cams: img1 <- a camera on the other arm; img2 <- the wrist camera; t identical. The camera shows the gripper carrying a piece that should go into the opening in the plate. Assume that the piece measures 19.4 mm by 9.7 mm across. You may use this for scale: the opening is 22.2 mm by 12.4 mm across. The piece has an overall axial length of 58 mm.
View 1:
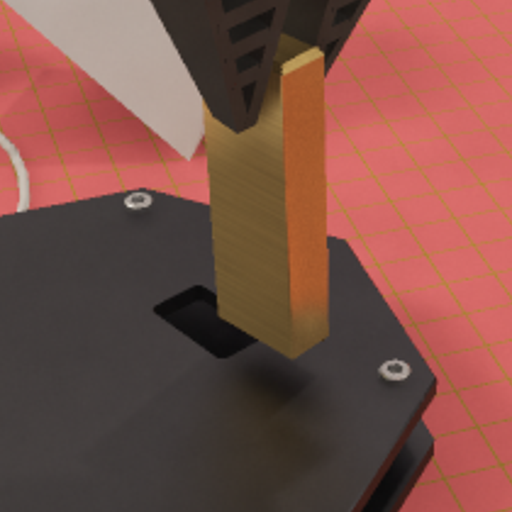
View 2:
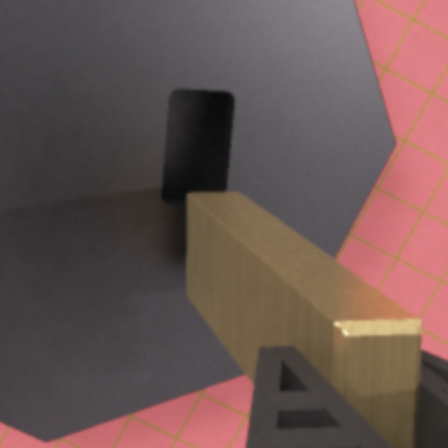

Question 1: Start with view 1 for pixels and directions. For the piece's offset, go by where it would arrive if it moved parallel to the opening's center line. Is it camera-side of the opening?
Yes.
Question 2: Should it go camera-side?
No.
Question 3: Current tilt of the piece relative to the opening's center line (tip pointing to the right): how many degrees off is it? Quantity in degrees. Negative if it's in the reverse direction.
0
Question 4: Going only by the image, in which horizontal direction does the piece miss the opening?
Rightward
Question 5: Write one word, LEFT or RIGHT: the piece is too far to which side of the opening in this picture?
RIGHT
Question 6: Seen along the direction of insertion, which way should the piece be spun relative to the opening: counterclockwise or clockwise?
It should be spun clockwise.
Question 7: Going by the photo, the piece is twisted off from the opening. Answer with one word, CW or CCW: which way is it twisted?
CCW
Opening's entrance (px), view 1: [210, 320]
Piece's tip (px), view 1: [273, 330]
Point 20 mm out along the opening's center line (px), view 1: [203, 233]
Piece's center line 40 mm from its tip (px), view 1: [264, 139]
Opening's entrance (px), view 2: [197, 148]
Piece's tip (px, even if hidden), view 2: [211, 242]
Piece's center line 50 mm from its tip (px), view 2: [343, 373]
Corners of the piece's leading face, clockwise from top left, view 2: [188, 194], [235, 193], [233, 290], [188, 291]
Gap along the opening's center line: 6 mm
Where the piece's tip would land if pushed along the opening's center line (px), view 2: [201, 233]
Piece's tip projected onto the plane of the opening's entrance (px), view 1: [274, 354]
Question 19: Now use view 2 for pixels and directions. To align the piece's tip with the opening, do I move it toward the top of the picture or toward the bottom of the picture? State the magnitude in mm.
Up, 16 mm
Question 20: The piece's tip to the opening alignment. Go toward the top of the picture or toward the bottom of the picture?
Up
